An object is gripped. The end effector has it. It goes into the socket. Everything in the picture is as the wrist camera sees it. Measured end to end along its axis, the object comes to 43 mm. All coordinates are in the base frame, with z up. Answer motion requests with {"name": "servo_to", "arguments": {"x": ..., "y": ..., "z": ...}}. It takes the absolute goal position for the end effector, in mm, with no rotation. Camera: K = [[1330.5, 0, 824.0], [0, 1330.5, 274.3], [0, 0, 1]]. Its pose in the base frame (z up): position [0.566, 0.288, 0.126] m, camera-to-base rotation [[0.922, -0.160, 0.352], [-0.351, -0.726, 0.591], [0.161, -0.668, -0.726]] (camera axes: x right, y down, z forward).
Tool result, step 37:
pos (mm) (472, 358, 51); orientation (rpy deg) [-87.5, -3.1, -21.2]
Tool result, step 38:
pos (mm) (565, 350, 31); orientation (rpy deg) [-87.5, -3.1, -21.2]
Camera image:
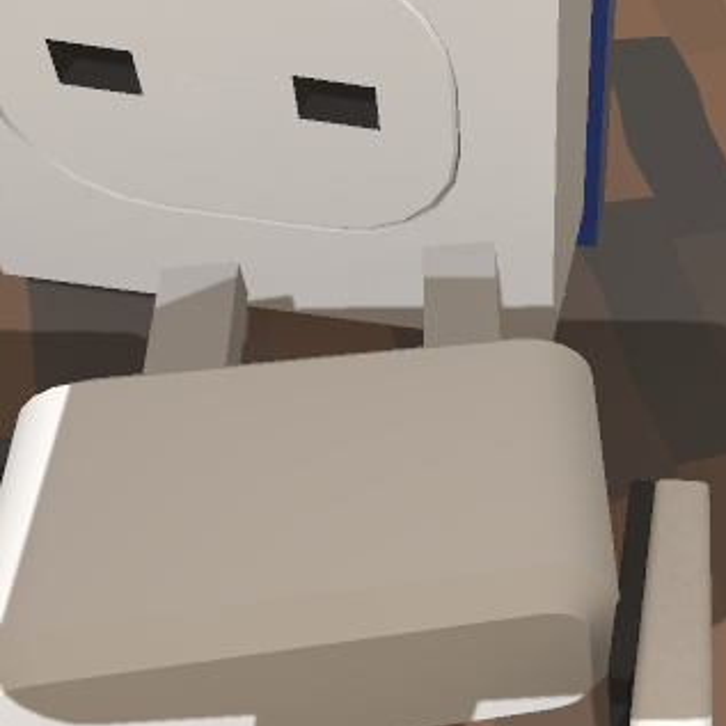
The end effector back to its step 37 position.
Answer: {"name": "servo_to", "arguments": {"x": 472, "y": 358, "z": 51}}
